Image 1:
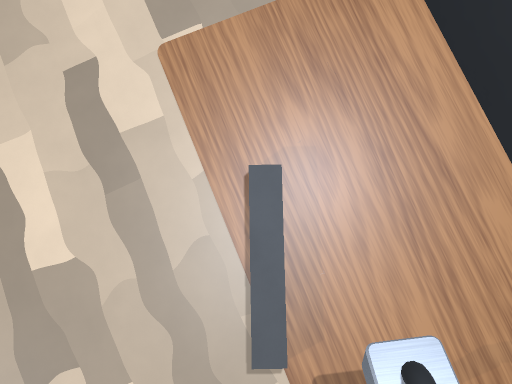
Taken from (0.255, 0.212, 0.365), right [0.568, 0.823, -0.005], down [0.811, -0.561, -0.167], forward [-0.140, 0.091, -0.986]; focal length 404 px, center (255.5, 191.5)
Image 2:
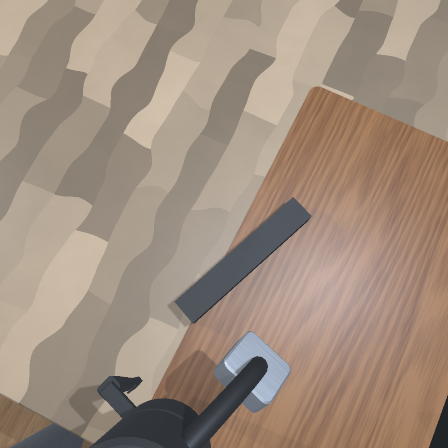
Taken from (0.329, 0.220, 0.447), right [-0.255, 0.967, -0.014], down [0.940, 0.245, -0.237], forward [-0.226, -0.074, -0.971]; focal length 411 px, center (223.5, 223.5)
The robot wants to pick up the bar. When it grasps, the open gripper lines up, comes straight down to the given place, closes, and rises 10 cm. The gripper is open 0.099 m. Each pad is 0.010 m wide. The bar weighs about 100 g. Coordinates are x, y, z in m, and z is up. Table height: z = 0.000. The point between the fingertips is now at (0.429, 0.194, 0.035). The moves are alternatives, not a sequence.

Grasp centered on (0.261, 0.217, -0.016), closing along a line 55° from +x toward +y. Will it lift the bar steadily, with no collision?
No

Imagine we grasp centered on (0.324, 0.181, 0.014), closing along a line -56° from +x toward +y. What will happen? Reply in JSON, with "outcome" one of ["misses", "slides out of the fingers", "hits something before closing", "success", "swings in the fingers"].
{"outcome": "slides out of the fingers"}

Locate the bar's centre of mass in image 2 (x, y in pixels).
(244, 259)

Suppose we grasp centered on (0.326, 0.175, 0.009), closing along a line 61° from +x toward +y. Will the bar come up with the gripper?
Yes.

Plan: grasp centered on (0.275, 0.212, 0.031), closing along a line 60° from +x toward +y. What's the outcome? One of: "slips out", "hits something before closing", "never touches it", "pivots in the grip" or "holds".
never touches it

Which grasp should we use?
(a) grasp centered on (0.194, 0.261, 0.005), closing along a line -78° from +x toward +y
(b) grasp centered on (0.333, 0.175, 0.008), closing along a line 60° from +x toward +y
(b)
